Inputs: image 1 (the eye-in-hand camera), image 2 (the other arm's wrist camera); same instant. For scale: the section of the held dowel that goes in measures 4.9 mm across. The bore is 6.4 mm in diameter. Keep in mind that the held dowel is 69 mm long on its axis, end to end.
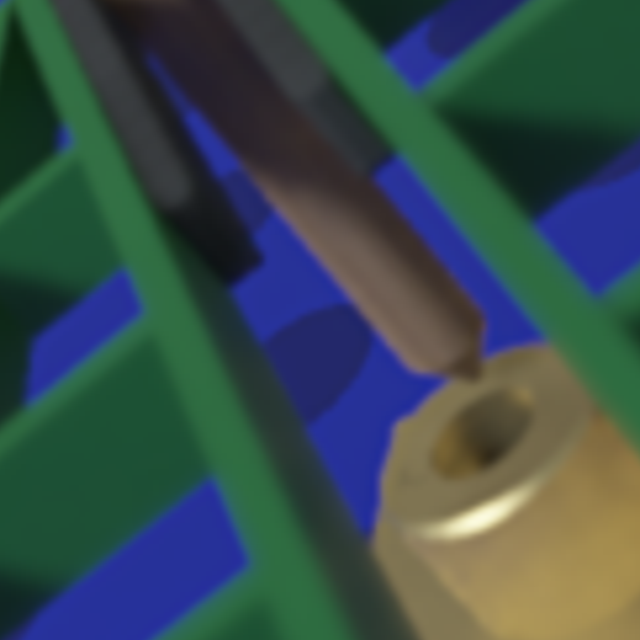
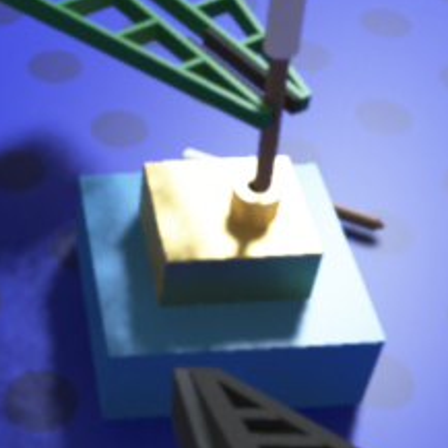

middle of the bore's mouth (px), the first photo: (481, 433)
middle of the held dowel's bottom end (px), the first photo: (476, 376)
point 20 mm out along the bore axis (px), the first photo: (238, 165)
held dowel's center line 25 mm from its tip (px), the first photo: (196, 36)
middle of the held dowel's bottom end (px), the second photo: (261, 192)
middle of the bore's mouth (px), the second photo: (258, 186)
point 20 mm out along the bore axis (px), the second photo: (270, 128)
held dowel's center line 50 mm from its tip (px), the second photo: (283, 31)
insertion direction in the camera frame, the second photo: [-0.01, 0.70, 0.71]
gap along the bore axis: 1.1 mm
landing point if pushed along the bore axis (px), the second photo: (261, 195)
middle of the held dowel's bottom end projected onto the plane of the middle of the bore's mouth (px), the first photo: (488, 390)

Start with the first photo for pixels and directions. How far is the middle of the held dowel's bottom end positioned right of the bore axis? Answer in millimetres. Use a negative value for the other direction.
1.8

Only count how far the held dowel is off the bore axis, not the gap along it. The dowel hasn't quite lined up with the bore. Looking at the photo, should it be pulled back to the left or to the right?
It should be pulled back to the left.

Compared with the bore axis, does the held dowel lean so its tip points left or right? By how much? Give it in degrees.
left, 2.4 deg

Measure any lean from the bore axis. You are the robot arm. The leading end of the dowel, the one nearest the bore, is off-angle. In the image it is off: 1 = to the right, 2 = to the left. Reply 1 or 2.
2

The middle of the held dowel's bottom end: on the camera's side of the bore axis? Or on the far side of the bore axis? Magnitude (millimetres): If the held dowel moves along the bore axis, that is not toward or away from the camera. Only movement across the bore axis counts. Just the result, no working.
far side, 2.9 mm

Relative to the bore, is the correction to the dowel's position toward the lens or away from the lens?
Toward the lens

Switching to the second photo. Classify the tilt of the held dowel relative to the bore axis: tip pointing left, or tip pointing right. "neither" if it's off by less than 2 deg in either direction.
right
